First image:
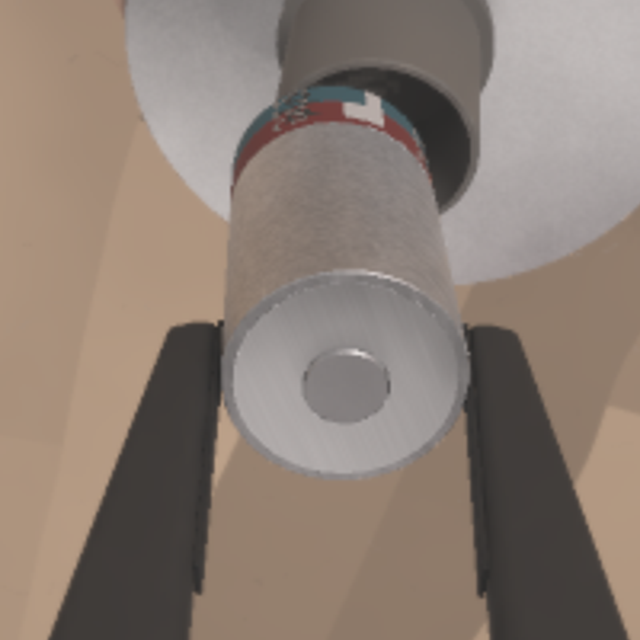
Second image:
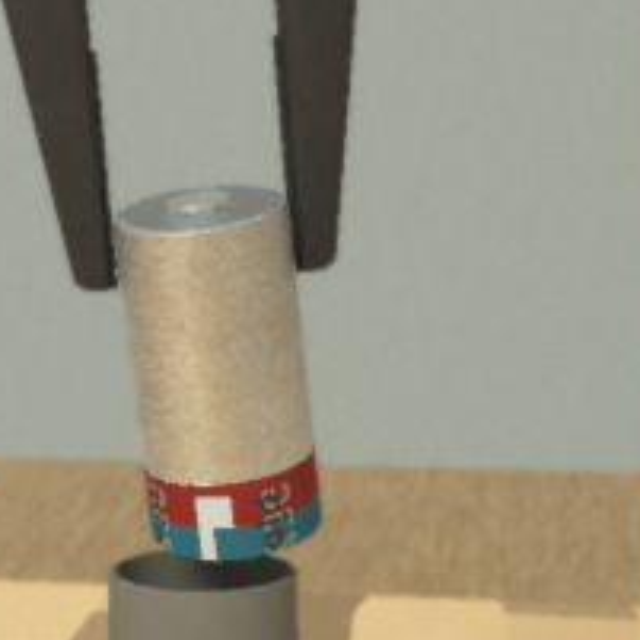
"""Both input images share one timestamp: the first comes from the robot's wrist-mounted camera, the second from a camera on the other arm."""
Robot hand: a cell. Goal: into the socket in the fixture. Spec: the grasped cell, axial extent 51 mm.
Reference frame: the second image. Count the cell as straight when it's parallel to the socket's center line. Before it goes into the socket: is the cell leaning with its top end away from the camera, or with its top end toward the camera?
toward
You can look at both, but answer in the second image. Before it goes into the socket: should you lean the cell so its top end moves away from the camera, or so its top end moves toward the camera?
away
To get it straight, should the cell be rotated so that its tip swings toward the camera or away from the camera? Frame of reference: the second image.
Toward the camera
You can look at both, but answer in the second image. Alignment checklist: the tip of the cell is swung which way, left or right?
right
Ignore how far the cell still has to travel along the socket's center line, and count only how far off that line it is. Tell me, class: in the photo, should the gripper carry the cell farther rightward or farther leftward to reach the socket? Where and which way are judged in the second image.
It should carry it farther leftward.
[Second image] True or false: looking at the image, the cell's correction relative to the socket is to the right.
False
